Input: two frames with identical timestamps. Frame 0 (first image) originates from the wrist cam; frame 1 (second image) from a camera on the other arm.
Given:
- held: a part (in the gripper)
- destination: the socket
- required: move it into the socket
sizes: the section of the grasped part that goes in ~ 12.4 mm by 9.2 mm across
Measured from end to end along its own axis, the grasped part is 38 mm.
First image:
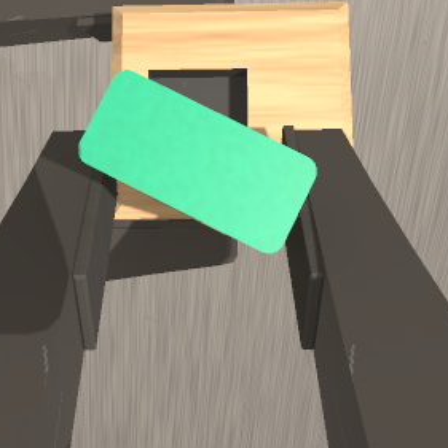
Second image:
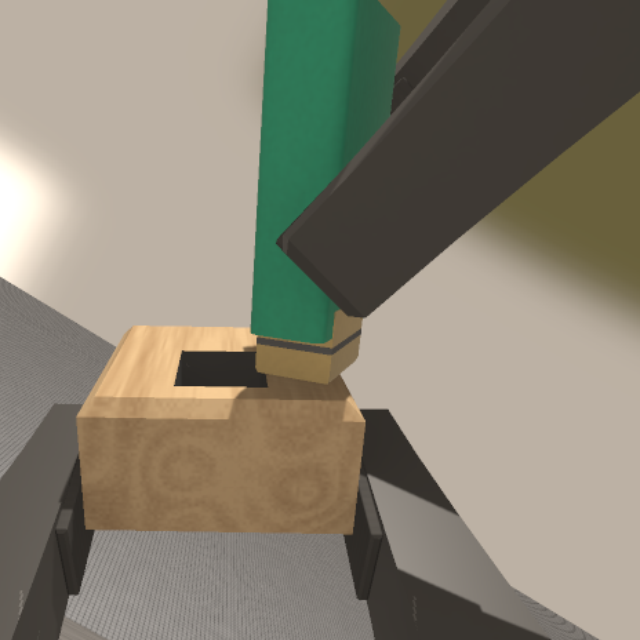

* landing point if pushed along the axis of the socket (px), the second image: [308, 369]
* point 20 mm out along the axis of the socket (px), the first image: [191, 75]
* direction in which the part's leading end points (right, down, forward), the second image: [-0.03, 0.93, 0.35]
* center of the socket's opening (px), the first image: [197, 106]
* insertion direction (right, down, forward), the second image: [-0.02, 0.92, 0.39]
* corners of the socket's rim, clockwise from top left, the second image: [181, 350], [261, 351], [268, 387], [173, 386]
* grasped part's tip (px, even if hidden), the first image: [197, 183]
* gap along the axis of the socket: 0.4 mm
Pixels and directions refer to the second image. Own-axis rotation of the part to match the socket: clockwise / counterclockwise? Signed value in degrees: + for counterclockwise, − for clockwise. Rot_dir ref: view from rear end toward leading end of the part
27
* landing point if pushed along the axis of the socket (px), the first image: [197, 183]
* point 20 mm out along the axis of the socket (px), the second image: [224, 200]
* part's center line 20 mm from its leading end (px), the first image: [197, 174]
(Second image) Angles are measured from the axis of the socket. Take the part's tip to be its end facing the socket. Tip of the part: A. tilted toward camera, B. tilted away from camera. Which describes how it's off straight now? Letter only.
A
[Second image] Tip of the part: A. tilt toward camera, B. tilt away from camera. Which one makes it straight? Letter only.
B
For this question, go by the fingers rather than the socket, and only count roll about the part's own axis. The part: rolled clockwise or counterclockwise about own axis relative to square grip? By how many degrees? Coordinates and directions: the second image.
27° clockwise
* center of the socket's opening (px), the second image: [221, 367]
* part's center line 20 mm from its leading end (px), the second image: [323, 198]
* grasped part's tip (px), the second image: [308, 366]
